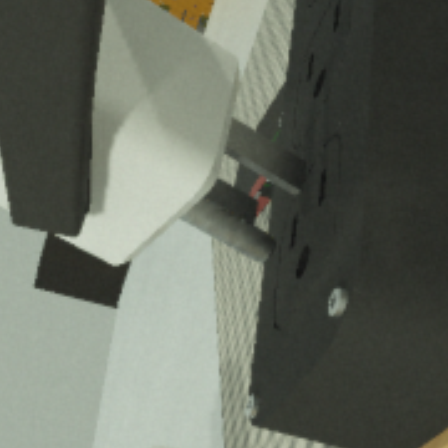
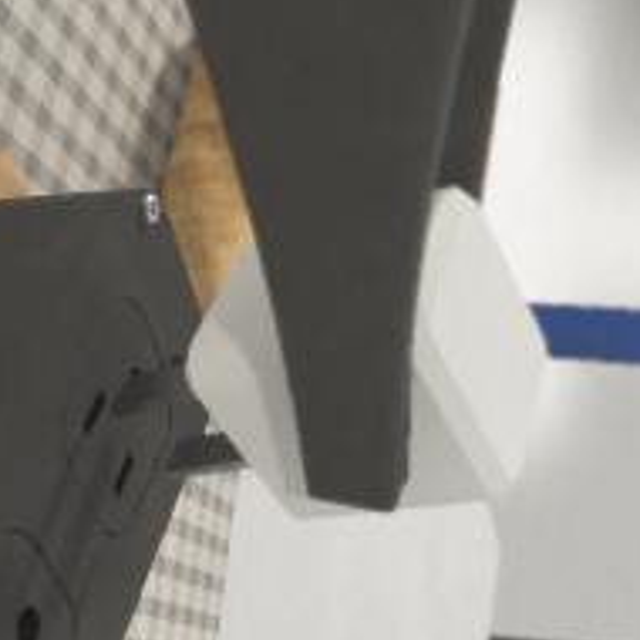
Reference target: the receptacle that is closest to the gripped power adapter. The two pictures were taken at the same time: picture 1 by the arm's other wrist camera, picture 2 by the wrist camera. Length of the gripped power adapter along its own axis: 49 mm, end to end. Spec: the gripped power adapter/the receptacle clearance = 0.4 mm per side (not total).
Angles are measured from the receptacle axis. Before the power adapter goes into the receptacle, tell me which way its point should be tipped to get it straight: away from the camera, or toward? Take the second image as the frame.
Toward
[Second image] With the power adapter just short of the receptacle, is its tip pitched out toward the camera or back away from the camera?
Back away from the camera
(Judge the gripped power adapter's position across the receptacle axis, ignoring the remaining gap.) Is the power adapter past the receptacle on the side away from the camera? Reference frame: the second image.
No
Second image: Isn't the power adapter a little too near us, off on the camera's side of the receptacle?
Yes
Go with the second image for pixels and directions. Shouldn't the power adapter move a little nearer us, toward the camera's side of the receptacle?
No
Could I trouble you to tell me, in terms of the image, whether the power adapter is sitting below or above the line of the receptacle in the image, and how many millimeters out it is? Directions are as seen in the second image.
Above, 2.3 mm
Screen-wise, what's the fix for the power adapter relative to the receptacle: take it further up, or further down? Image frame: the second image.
Take it further down on the screen.
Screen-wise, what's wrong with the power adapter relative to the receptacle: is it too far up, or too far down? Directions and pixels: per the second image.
It's too far up on the screen.
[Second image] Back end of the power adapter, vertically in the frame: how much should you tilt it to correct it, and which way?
10°, down
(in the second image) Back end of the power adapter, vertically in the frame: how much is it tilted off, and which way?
10°, up
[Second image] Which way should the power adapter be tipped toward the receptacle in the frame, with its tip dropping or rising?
rising
